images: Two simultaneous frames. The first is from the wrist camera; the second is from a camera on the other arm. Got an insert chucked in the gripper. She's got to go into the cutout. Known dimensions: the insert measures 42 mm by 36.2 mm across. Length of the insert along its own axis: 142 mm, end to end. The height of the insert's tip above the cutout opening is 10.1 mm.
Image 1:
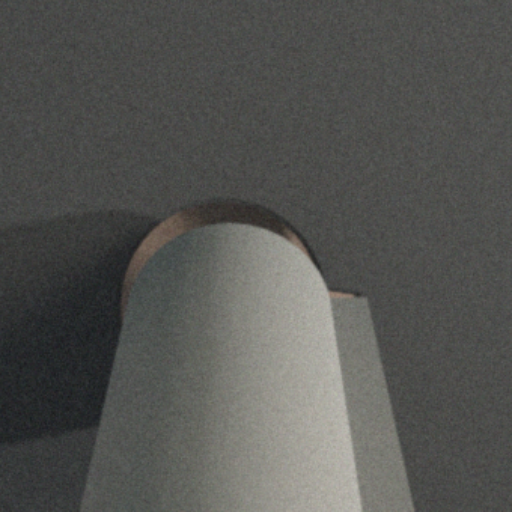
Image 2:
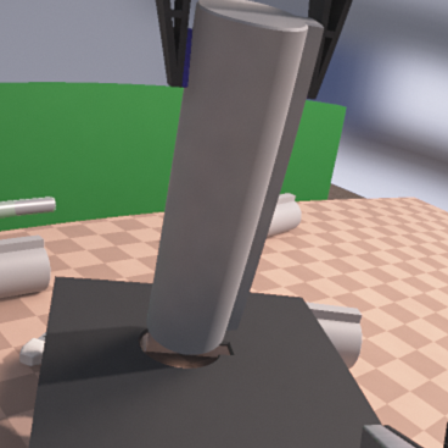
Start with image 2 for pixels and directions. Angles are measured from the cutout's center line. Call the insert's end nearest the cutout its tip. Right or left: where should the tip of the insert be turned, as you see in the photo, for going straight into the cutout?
right
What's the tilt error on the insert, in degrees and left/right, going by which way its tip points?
2.5° left
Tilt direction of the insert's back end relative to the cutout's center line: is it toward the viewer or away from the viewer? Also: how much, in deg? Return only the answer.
15.6 deg toward
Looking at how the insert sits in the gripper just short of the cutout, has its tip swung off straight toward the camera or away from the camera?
Its tip has swung 15.6° away from the camera.
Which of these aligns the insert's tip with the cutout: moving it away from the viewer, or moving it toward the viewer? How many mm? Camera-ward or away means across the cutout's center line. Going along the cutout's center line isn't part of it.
0.2 mm away
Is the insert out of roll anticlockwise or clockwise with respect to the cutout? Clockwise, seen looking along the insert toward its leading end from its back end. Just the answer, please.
Anticlockwise
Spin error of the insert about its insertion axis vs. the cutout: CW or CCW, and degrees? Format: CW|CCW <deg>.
CCW 8.7
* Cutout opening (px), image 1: [221, 305]
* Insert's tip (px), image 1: [229, 319]
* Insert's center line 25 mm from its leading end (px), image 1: [226, 393]
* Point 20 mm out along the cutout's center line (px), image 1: [225, 326]
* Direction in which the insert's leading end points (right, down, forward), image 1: [0.02, -0.17, 0.99]
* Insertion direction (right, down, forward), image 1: [-0.04, 0.10, 0.99]
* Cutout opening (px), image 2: [179, 344]
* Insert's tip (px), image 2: [185, 326]
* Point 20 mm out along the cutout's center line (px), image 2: [186, 306]
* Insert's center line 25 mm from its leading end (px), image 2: [195, 285]
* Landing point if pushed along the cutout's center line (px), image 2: [182, 345]
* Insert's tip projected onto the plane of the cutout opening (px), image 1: [227, 308]
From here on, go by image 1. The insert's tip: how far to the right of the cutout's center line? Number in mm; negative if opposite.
+1.0
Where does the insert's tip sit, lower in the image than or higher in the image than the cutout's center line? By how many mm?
0.6 mm lower
